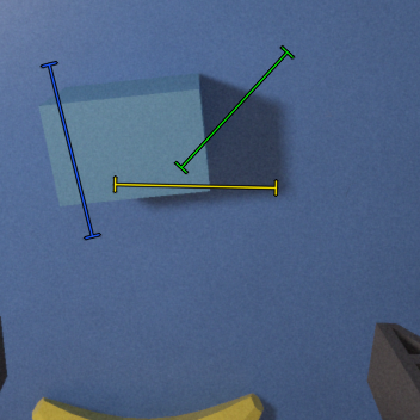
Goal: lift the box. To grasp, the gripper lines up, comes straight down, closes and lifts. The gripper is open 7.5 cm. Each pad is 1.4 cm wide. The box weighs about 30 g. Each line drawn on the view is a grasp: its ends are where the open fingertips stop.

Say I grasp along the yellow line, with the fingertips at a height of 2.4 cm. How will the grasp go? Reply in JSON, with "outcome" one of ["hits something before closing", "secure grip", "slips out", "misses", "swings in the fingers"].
{"outcome": "hits something before closing"}
